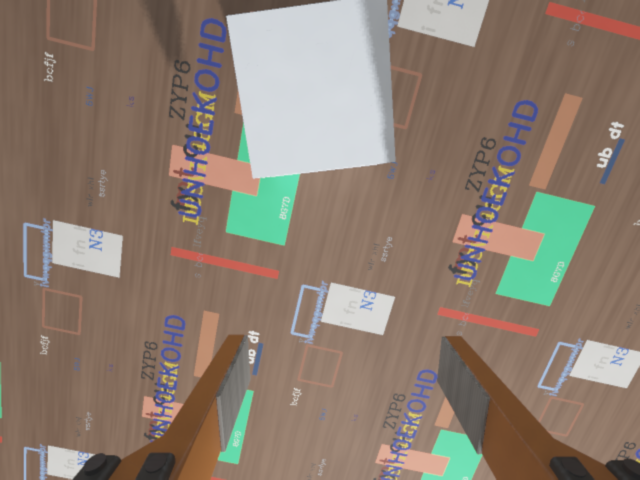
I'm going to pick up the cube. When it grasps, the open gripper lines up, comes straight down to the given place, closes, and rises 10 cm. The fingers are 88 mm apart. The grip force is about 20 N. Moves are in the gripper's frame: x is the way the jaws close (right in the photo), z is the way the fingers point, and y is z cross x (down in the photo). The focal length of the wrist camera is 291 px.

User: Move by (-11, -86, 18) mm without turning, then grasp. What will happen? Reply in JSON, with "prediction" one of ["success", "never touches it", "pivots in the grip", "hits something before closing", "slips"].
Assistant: {"prediction": "success"}

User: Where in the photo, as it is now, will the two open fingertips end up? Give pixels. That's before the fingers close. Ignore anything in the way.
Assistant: (225, 168) and (417, 168)

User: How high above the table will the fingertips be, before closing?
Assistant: 62 mm

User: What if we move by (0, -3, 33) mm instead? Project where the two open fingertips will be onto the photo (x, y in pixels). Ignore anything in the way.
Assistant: (263, 318) and (417, 318)

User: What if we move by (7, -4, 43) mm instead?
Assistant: (278, 307) and (424, 307)
